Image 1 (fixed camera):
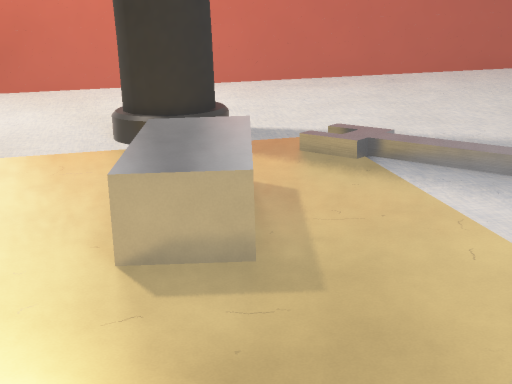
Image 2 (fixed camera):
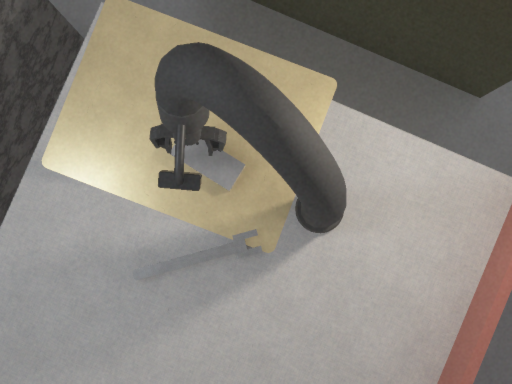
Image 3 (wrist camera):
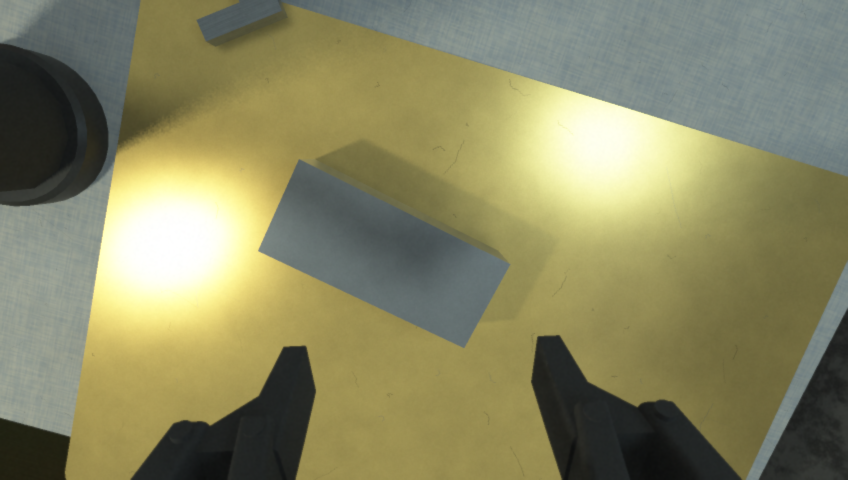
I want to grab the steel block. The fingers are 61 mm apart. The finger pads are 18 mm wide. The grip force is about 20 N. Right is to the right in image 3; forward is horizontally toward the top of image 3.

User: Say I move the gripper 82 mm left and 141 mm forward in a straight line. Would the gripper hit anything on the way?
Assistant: No.
